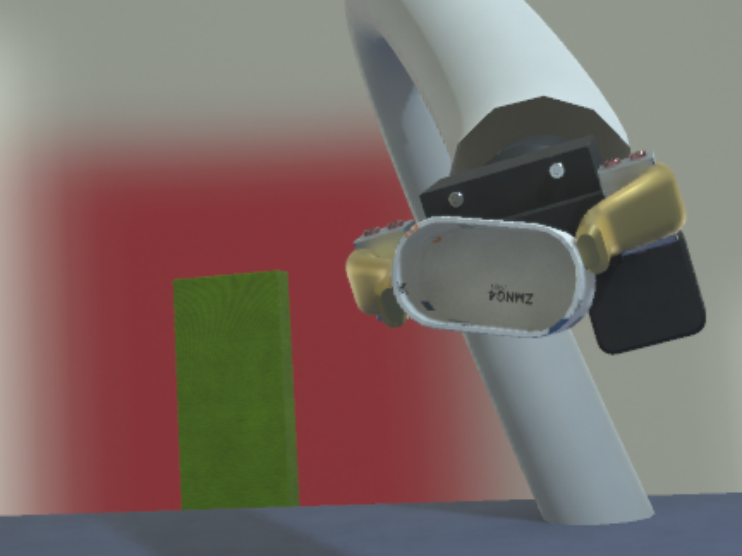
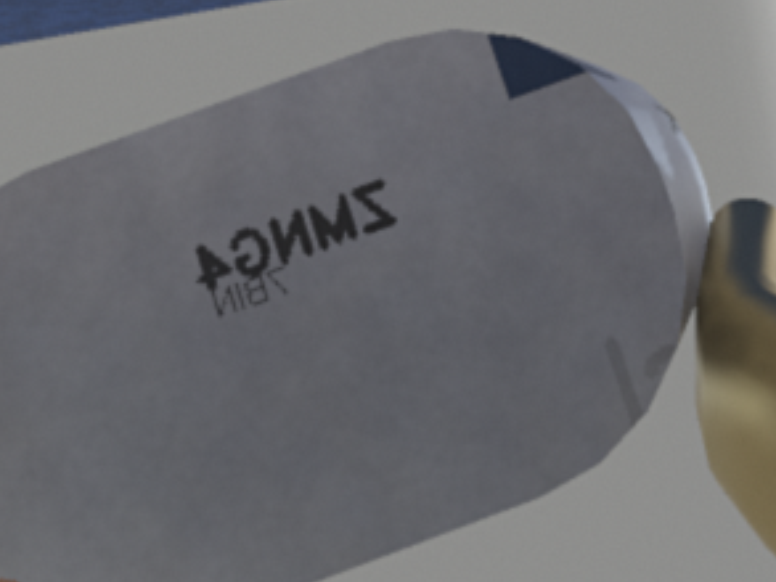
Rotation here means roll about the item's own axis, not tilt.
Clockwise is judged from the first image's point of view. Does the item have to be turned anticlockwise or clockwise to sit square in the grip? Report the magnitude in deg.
Anticlockwise, 20°
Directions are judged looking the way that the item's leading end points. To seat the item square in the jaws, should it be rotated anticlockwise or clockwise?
Clockwise
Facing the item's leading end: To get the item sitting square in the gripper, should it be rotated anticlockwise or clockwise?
Anticlockwise
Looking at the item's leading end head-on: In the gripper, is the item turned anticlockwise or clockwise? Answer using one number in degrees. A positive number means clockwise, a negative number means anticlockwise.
+20
